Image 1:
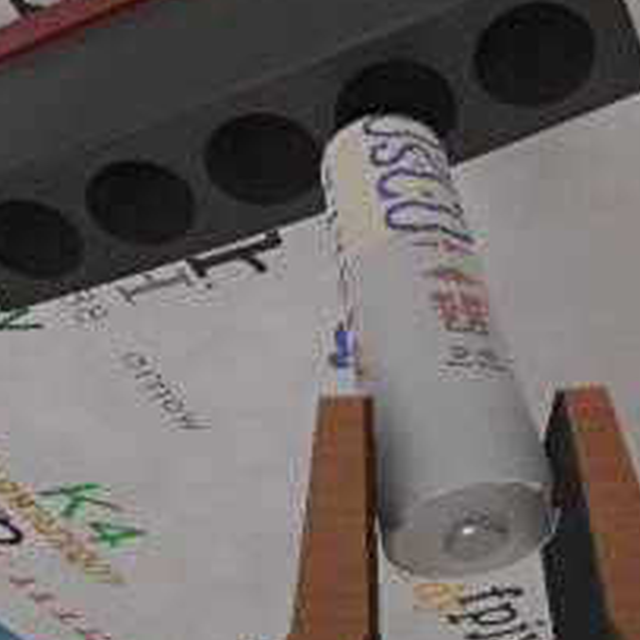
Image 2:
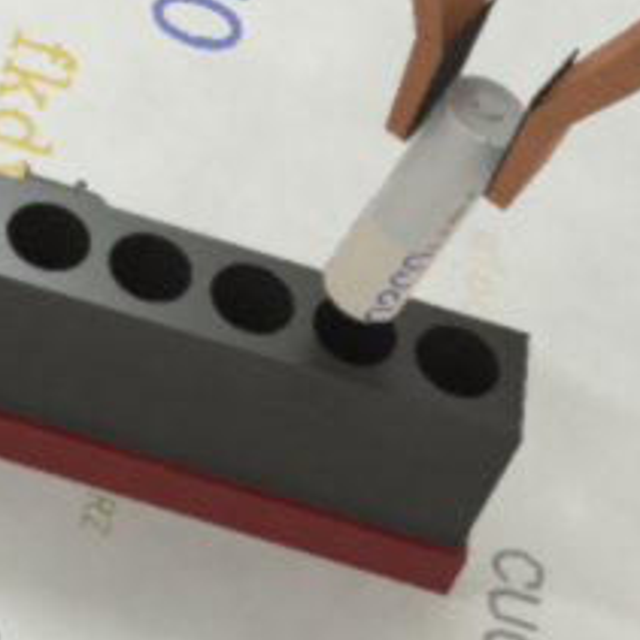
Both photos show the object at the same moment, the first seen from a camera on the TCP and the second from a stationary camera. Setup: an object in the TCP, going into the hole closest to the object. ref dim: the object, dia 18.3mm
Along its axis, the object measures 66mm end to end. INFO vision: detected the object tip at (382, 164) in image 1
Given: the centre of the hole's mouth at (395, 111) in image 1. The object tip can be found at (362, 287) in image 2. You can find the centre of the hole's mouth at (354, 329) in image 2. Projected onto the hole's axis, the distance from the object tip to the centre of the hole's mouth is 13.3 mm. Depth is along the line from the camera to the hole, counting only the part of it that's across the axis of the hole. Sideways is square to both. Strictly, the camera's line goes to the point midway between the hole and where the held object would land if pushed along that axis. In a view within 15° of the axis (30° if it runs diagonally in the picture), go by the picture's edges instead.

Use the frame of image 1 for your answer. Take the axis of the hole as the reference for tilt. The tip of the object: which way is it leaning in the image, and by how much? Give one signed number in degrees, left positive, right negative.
6.3°
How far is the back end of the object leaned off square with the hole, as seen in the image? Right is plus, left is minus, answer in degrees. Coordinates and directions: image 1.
6.3°
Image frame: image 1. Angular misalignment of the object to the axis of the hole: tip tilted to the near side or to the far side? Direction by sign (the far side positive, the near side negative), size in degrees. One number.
1.7
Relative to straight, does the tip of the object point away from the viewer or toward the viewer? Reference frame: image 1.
away
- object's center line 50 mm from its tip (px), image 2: (457, 152)
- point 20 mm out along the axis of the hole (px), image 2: (381, 275)
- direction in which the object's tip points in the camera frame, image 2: [-0.30, 0.69, 0.66]
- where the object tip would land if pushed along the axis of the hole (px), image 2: (344, 323)
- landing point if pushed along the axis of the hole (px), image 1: (379, 112)
